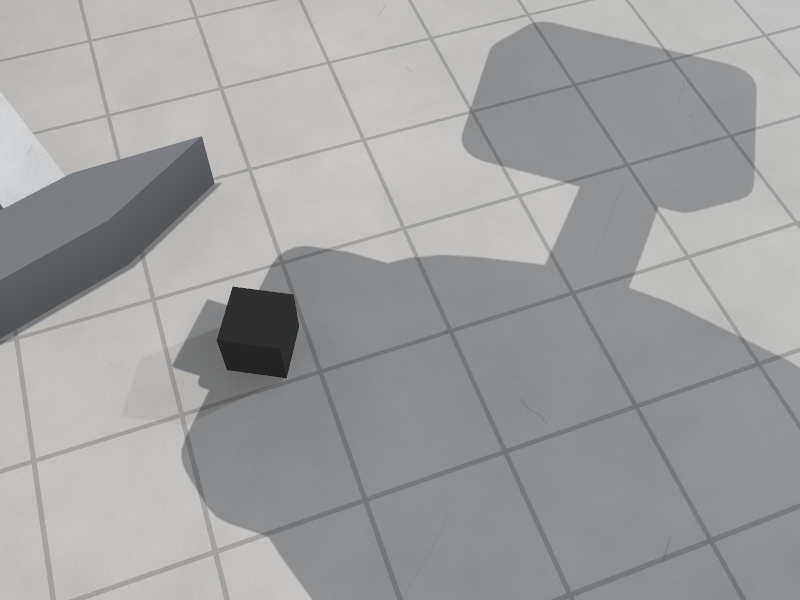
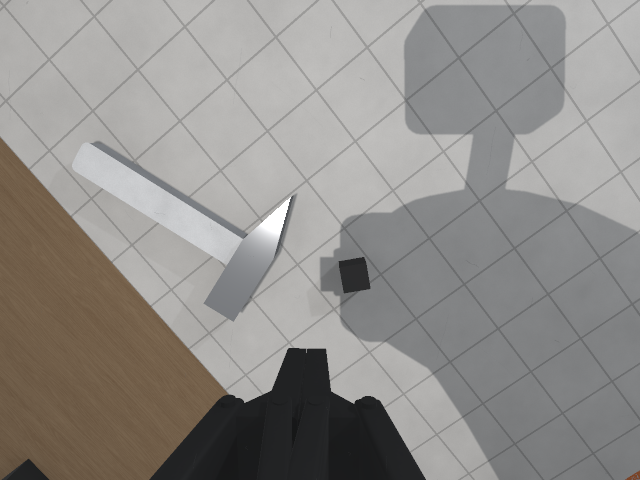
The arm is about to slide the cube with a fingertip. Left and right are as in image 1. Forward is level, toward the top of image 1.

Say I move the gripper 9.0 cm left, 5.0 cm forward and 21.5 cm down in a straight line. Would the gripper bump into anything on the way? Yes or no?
Yes
